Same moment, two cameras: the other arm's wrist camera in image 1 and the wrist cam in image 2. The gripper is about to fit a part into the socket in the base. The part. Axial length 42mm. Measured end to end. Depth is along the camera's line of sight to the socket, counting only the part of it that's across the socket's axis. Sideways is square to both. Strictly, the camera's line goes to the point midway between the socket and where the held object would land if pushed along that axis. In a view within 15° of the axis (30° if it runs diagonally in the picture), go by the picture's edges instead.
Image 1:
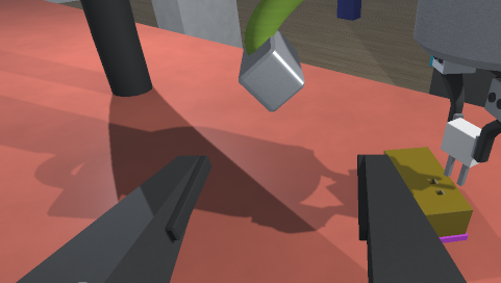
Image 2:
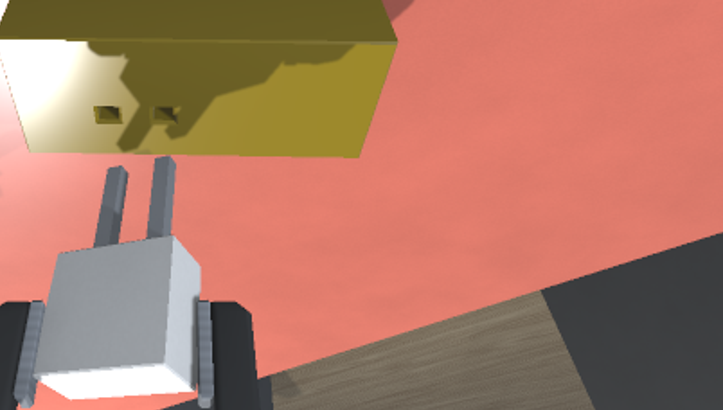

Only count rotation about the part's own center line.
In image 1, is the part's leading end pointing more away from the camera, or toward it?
Away
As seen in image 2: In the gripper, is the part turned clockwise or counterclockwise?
Counterclockwise
